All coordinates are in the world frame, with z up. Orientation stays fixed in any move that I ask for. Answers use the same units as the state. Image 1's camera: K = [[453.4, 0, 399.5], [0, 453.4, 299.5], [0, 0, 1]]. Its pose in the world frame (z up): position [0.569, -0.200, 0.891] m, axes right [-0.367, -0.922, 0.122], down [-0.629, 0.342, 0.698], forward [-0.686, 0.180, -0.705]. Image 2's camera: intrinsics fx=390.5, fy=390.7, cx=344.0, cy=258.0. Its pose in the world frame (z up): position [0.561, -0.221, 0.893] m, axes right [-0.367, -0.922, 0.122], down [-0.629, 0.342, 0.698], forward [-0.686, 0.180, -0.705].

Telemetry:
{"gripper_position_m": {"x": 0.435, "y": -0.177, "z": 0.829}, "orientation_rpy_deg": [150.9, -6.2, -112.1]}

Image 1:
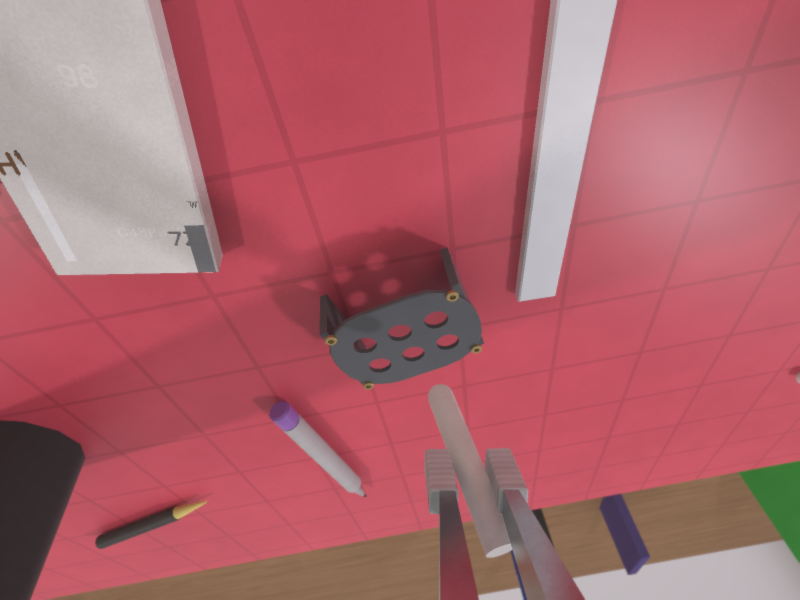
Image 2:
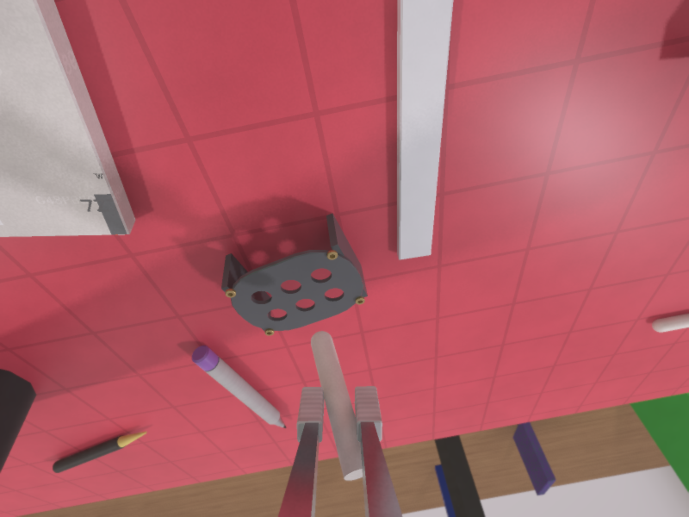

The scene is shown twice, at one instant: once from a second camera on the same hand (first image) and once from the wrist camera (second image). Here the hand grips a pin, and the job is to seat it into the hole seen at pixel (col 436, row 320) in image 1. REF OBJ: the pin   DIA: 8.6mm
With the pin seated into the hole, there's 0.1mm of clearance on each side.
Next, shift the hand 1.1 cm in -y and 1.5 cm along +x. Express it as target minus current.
{"x": 0.015, "y": -0.011, "z": 0.000}

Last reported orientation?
[150.9, -6.2, -112.1]

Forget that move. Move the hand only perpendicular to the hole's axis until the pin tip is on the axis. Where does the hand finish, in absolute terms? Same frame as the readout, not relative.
{"x": 0.445, "y": -0.184, "z": 0.829}
